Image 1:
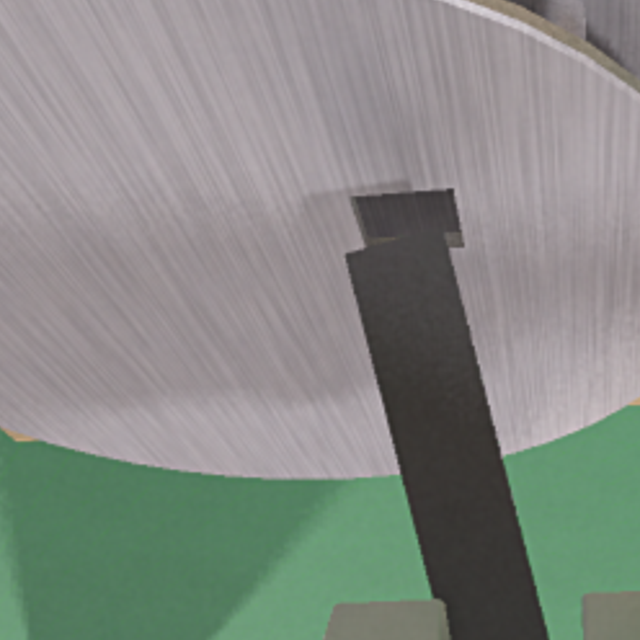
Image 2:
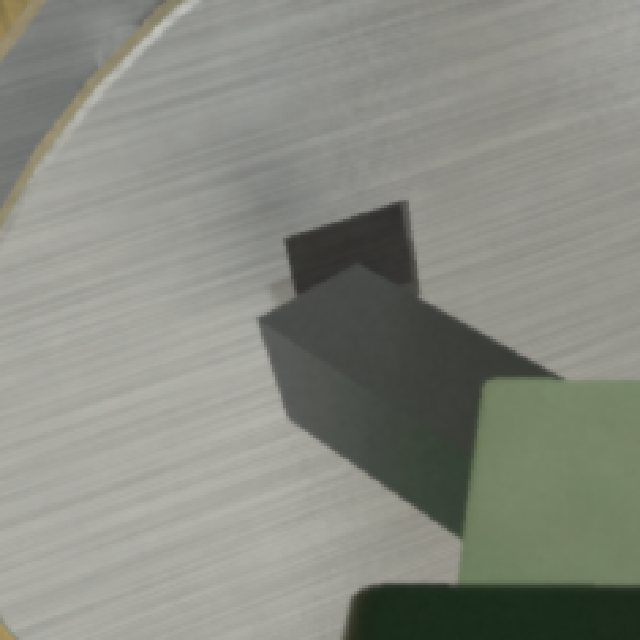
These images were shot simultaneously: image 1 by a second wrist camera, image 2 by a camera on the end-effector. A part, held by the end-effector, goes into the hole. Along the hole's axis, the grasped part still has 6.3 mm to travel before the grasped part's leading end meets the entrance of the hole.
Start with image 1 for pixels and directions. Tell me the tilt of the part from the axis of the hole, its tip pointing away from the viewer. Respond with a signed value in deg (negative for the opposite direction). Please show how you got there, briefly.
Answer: If it were straight, the part would be seen about 58° from end-on
It's seen about 73° from end-on
Its tail end leans 73 - 58 = 15° away from the viewer, so its tip points toward the viewer
Answer: -15

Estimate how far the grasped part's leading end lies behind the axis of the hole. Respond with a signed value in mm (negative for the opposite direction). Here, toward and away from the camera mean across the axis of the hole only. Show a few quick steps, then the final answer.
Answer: Image 1: tip at (399, 253), hole at (408, 223)
Image 2: tip at (322, 341), hole at (354, 267)
Let g be the gap along the axis, d the offset away from image 1's camera, and s the offset to the right in image 1
s ≈ -0.9 mm
In image 1 it looks 2.7 mm out along the axis: 0.83 g + 0.55 d = 2.7
In image 2 it looks -4.7 mm across the axis (right is positive): 0.91 d + 0.41 s = -4.7
Solving: g = 6.4 mm, d = -4.8 mm
Answer: -4.8

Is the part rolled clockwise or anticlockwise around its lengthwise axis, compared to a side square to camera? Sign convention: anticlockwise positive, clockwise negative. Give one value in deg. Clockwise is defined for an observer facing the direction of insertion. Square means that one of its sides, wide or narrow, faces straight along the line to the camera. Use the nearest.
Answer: 3
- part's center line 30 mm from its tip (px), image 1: (482, 575)
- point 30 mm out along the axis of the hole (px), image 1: (408, 518)
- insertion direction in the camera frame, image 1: [-0.01, -0.96, 0.28]
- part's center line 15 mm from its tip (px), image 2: (444, 417)
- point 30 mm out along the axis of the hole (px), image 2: (511, 542)
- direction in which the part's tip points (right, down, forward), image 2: [-0.64, -0.37, 0.67]
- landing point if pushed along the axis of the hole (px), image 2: (294, 288)
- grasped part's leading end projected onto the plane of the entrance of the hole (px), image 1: (399, 193)

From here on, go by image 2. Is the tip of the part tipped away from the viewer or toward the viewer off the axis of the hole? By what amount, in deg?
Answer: away, 8 degrees

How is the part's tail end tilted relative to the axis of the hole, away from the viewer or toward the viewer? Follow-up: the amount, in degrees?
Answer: toward, 8 degrees
